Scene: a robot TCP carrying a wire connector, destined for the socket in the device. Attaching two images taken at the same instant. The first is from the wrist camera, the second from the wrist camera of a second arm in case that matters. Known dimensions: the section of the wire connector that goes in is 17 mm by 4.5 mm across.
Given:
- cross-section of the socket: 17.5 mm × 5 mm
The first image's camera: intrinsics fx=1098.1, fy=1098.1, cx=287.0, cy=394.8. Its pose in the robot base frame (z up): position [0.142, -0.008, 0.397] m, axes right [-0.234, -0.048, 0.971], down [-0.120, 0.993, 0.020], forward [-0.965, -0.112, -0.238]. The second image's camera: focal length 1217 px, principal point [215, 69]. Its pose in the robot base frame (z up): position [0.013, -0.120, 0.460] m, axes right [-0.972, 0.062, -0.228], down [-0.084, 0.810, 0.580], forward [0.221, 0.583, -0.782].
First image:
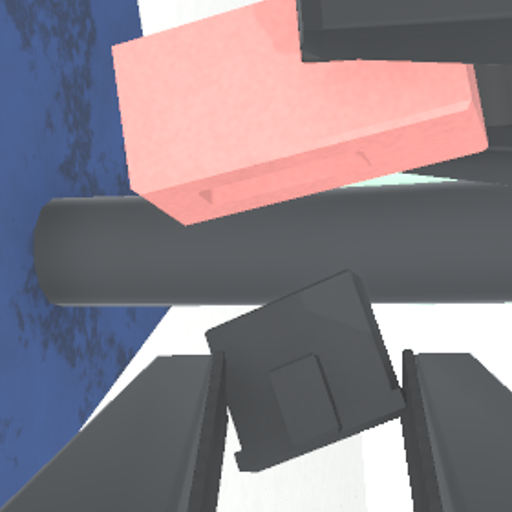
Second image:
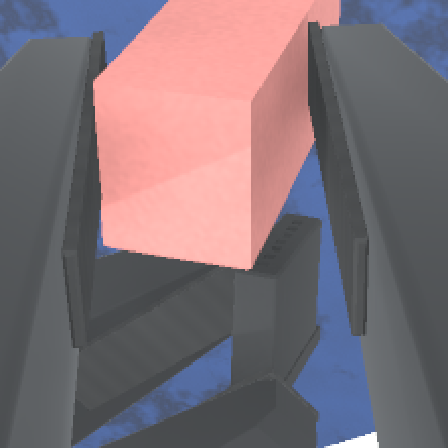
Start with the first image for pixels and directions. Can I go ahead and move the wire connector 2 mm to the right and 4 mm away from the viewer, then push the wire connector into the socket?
No. That move goes the wrong way. Tilt the wire connector's back end 10 degrees to the left and 2 degrees away from the viewer, pivoting on its leading end. Turn it 3 degrees clockwise, as seen from its back end. Move the wire connector 2 mm to the right and 4 mm toward the viewer. Then push it straight in.
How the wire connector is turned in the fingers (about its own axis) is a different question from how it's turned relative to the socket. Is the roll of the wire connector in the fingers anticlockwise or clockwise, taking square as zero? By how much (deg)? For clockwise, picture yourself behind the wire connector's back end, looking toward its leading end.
anticlockwise, 20 degrees
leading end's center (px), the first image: [281, 303]
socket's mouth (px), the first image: [284, 179]
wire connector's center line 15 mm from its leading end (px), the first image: [327, 438]
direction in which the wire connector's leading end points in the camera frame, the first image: [-0.31, -0.93, 0.20]
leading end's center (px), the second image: [281, 242]
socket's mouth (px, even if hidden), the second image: [238, 152]
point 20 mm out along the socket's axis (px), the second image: [240, 319]
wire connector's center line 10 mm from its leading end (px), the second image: [276, 329]
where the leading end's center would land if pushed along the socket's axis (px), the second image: [281, 142]
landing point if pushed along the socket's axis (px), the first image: [265, 196]
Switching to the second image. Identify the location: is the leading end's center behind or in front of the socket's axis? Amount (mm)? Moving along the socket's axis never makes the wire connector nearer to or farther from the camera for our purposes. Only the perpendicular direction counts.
behind, 2 mm
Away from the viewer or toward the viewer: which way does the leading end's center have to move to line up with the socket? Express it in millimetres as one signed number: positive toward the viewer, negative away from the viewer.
2
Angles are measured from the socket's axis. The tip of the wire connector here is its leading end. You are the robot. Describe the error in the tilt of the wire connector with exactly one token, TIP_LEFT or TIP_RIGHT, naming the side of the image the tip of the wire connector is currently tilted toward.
TIP_RIGHT
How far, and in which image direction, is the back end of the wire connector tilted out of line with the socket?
2° to the left
